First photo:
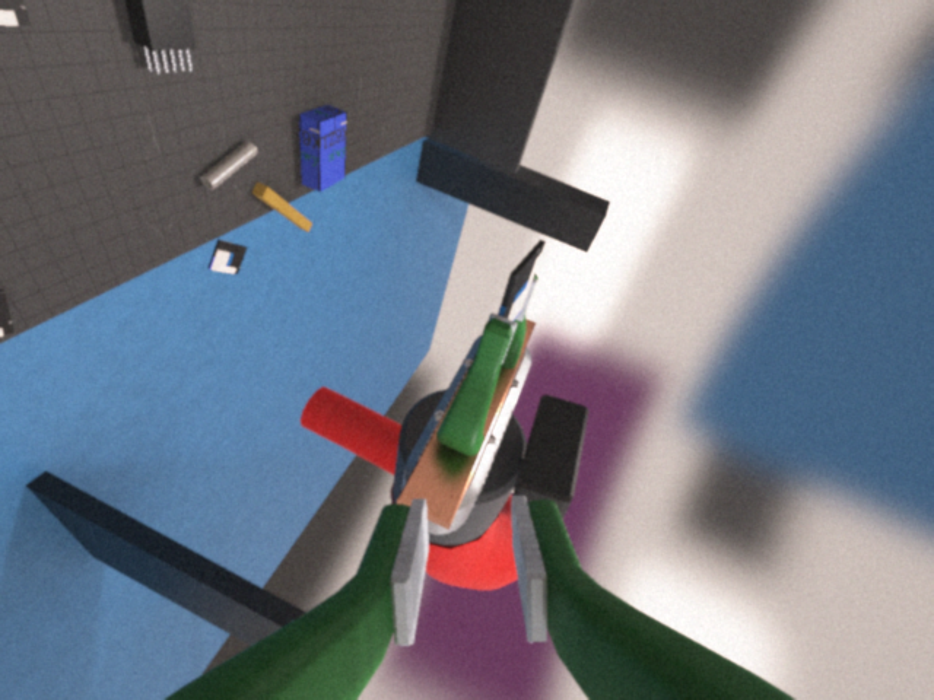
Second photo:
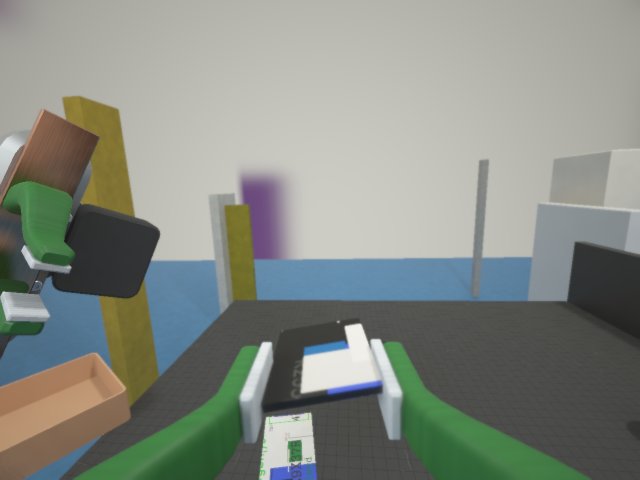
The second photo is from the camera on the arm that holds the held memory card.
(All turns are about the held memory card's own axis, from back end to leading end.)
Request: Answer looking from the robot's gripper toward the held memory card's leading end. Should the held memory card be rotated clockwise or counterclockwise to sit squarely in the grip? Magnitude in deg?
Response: 8° clockwise

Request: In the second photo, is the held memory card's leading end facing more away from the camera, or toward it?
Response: Away

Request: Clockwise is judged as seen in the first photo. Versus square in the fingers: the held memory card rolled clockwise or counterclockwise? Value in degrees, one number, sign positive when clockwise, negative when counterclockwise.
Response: 8
